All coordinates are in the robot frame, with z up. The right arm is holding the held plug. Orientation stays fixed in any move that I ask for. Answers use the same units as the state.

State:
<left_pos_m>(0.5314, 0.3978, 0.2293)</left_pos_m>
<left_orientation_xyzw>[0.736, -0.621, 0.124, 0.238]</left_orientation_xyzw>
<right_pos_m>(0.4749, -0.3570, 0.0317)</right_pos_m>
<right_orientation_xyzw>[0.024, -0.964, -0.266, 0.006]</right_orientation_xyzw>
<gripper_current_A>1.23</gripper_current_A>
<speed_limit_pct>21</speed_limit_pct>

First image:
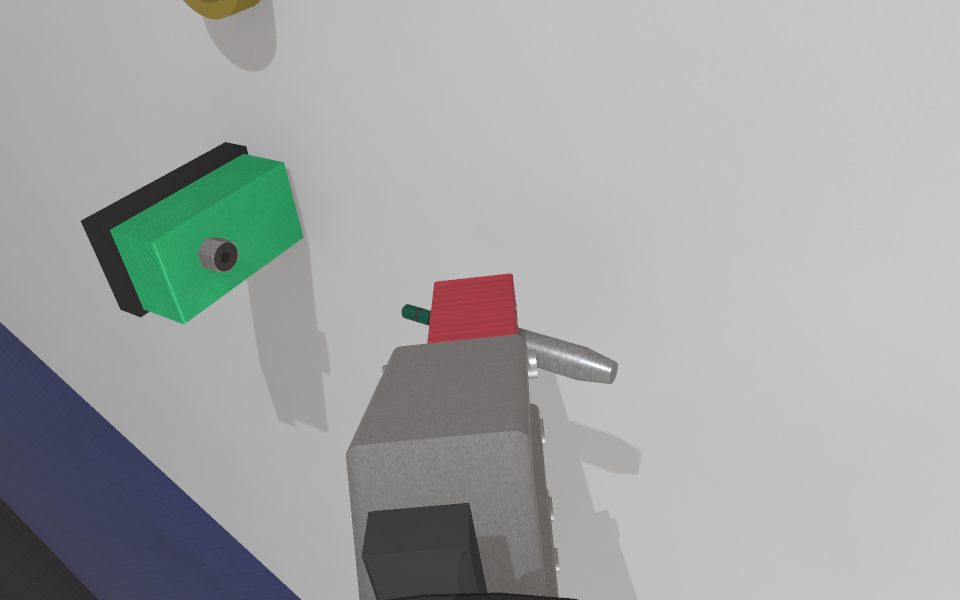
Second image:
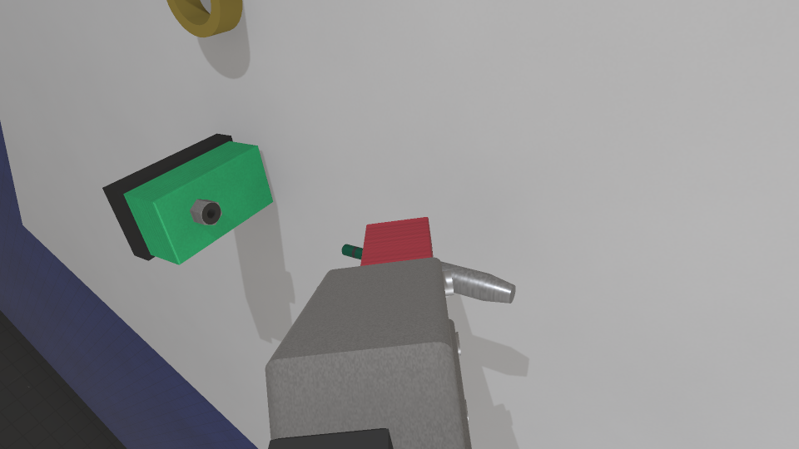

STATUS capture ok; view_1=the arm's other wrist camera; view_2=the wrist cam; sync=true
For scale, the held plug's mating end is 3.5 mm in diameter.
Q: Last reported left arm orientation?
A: [0.736, -0.621, 0.124, 0.238]
